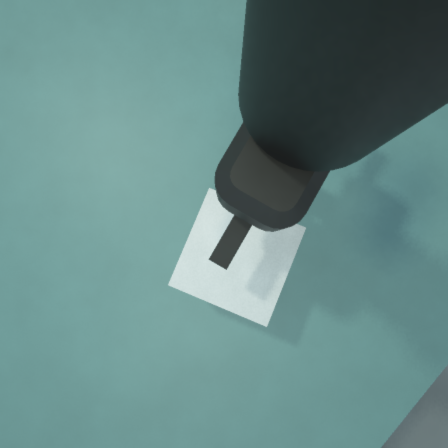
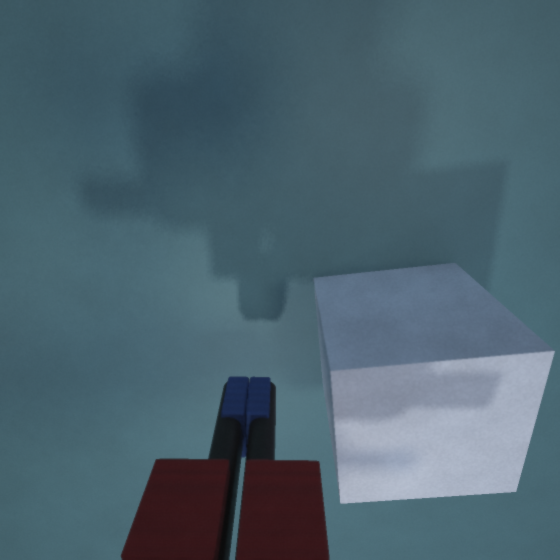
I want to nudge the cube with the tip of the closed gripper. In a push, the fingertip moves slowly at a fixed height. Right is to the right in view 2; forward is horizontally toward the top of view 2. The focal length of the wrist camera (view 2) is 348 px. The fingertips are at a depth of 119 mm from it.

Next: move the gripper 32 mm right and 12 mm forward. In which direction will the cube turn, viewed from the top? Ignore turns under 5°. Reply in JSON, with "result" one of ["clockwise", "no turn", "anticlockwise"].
{"result": "clockwise"}

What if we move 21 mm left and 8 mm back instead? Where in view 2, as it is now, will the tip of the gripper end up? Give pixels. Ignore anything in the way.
(191, 414)

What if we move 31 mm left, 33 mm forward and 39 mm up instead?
(71, 421)

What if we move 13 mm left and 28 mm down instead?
(224, 347)
